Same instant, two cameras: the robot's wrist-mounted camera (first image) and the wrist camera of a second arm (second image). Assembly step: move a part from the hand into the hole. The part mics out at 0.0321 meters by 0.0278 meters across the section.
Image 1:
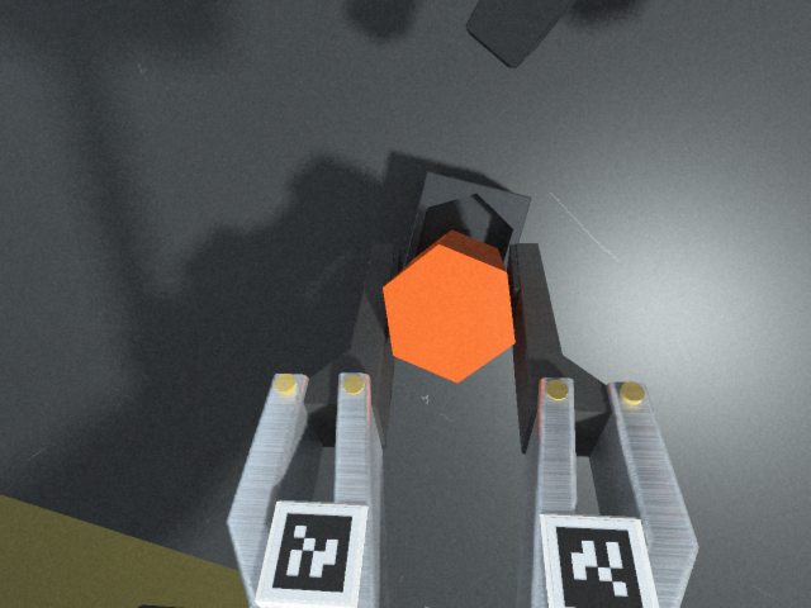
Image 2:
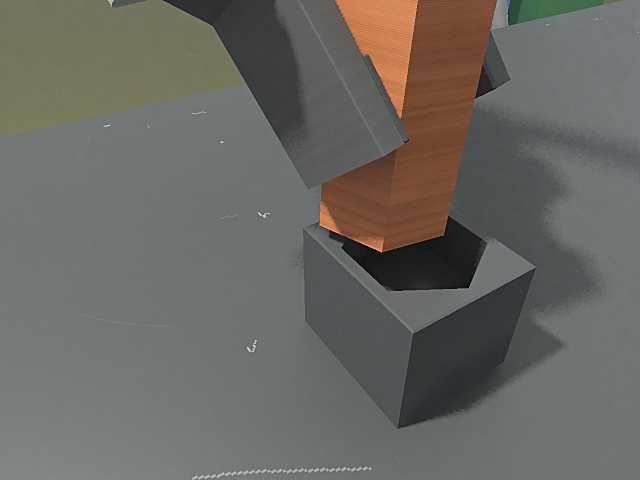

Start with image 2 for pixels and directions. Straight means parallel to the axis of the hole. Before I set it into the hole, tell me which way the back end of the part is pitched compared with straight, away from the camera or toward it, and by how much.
Away from the camera by 2°

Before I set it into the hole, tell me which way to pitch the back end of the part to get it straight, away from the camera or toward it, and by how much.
Toward the camera by 2°

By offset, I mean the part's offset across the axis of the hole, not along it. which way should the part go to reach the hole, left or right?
right

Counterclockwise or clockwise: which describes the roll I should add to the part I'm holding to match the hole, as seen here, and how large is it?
Clockwise, 22°.

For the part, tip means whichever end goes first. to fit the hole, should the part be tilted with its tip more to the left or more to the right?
right

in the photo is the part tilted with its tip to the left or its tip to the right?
left

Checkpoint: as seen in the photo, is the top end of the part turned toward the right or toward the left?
right

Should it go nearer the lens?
Yes

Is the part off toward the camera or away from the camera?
away from the camera

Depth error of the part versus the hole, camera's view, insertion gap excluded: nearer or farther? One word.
farther
